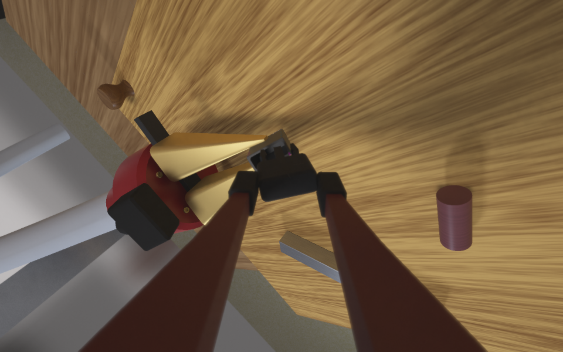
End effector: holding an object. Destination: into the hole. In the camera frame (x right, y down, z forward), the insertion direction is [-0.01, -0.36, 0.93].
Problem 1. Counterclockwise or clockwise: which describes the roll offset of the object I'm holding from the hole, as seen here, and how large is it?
Clockwise, 18.8°.
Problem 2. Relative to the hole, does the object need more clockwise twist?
No.
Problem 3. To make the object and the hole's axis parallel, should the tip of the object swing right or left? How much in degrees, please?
Right, 5.9 degrees
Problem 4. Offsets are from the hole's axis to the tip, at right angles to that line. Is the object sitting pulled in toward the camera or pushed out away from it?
Pulled in toward the camera, 3.6 mm.
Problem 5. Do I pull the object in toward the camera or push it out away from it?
Push it out away from the camera, 3.6 mm.
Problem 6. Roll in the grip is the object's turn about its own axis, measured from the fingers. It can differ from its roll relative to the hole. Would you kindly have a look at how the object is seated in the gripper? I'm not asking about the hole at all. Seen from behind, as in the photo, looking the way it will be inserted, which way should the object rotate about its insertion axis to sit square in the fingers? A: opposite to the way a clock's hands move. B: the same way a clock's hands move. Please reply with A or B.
B
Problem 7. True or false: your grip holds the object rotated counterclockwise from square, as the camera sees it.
True
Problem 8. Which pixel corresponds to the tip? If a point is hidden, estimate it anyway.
(278, 152)
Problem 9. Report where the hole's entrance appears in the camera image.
(269, 155)
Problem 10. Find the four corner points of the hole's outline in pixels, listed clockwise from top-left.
(249, 158), (281, 140), (289, 153), (256, 170)
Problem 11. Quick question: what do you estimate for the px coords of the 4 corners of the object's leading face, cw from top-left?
(260, 149), (293, 142), (295, 155), (263, 162)
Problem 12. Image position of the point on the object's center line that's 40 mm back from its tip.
(287, 180)
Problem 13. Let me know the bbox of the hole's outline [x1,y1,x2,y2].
[249, 140, 289, 170]
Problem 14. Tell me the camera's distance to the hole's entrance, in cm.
17.1 cm
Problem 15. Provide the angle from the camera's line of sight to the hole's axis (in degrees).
17.0 degrees
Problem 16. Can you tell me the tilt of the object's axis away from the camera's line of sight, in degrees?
18.5 degrees
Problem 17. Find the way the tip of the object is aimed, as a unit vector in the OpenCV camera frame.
[-0.11, -0.38, 0.92]
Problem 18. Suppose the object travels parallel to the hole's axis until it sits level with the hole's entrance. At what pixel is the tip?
(278, 150)
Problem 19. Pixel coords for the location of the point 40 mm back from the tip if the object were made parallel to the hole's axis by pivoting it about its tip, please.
(277, 178)
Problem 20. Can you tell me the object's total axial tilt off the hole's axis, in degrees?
6.0 degrees
